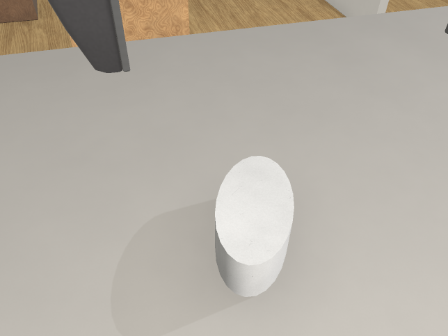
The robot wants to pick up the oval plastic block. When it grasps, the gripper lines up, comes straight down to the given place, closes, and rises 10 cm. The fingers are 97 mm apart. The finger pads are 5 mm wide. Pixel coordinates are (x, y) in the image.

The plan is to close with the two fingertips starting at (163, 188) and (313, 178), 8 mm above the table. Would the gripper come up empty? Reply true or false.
true
